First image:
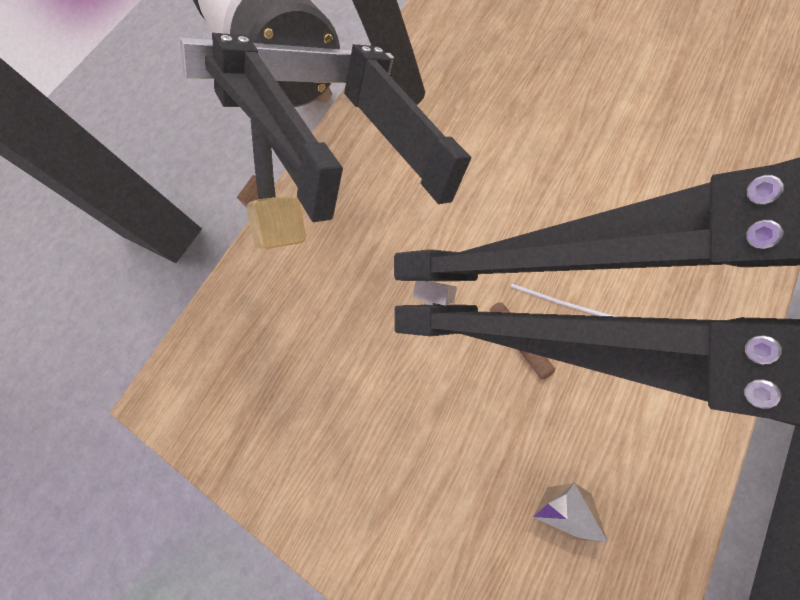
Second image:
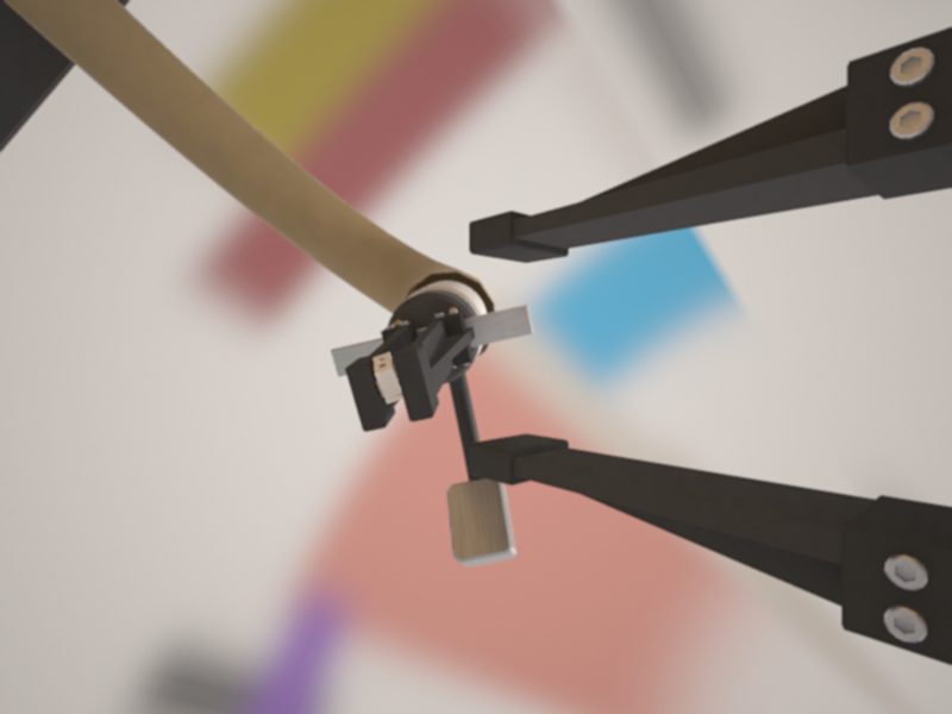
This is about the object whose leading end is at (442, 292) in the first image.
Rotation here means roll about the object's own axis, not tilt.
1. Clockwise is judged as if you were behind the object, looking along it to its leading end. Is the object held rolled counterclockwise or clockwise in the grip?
clockwise
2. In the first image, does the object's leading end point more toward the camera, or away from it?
away
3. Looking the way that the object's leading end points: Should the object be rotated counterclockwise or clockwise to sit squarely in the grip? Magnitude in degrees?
10.7 degrees counterclockwise
